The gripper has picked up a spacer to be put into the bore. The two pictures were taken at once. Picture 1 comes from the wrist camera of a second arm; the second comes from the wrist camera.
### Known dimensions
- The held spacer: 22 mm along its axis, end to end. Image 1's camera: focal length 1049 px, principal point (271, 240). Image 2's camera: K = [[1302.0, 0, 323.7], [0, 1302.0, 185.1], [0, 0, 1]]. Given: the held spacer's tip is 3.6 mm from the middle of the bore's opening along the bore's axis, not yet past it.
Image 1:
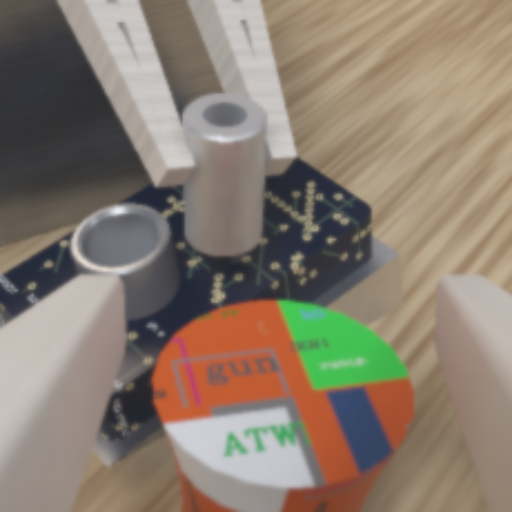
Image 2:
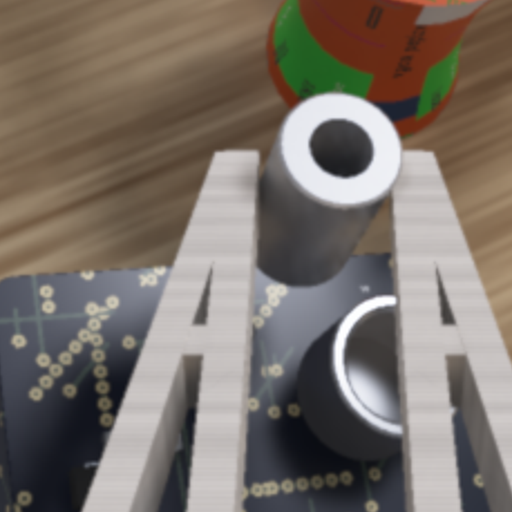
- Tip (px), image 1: (223, 230)
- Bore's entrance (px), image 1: (119, 236)
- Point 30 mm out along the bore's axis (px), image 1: (79, 91)
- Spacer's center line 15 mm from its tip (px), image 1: (224, 154)
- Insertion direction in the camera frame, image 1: [0.09, 0.71, 0.70]
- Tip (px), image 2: (298, 235)
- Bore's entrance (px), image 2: (400, 364)
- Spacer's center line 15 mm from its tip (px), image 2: (326, 179)
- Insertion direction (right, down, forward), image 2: [-0.36, 0.40, 0.85]
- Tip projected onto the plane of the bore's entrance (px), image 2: (287, 247)
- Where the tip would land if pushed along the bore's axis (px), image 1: (226, 246)
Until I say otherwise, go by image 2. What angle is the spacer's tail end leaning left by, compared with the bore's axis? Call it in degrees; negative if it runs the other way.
8.8
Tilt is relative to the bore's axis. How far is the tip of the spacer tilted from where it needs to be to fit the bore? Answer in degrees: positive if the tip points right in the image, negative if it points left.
+8.8°
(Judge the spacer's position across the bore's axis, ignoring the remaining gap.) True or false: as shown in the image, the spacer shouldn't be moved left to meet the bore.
True
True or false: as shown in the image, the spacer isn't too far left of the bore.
False
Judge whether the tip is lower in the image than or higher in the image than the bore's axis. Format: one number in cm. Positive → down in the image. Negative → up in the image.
-1.23
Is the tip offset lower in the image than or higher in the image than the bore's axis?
Higher
